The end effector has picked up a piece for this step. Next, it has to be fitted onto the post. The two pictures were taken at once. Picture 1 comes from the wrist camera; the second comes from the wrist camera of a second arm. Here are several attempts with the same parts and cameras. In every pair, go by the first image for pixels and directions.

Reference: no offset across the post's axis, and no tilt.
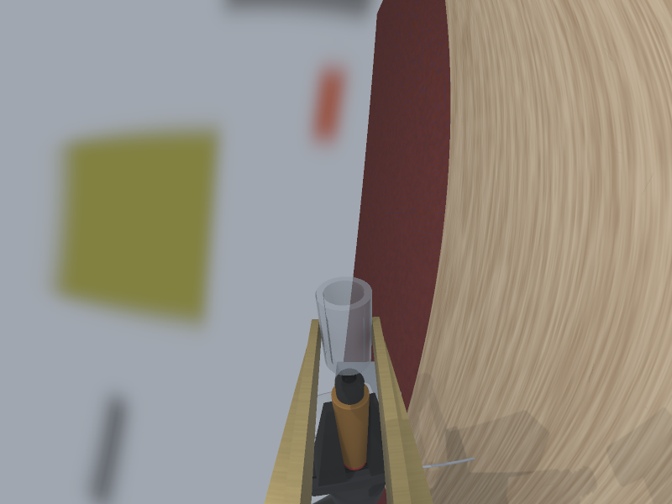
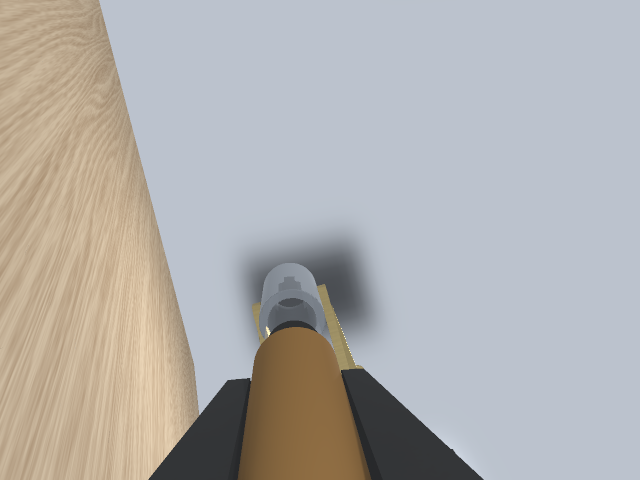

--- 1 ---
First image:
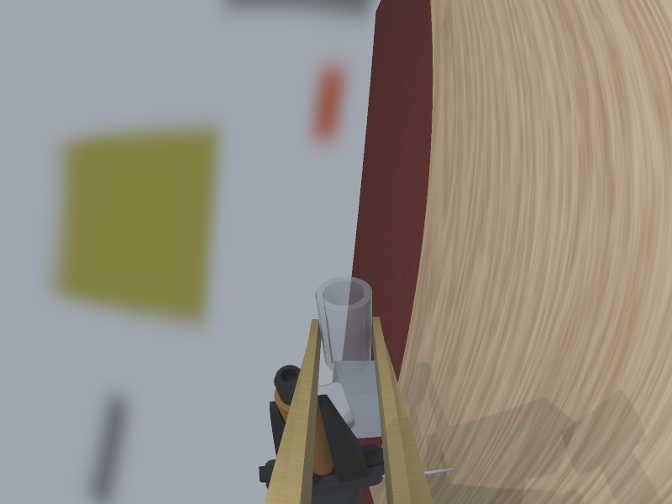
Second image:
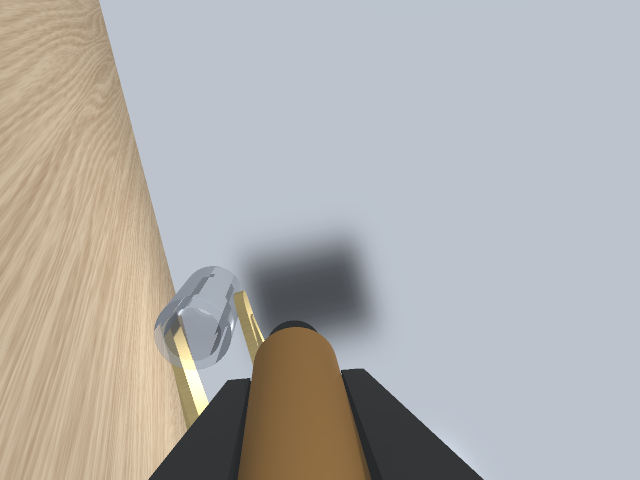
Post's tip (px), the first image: (288, 375)
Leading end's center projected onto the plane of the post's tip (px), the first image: (347, 357)
